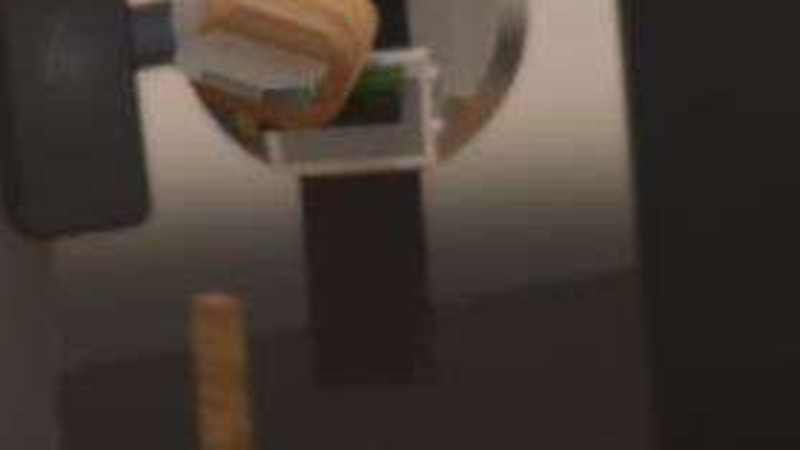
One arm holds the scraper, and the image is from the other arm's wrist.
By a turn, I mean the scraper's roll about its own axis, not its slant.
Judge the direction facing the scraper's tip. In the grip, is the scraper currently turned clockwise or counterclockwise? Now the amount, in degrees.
22° clockwise
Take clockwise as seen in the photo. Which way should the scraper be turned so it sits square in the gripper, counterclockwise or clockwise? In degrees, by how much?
22° counterclockwise
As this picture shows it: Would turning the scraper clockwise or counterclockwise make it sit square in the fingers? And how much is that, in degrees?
22° counterclockwise
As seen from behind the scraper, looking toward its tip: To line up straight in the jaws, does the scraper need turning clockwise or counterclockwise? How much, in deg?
22° clockwise
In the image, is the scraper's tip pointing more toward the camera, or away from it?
toward
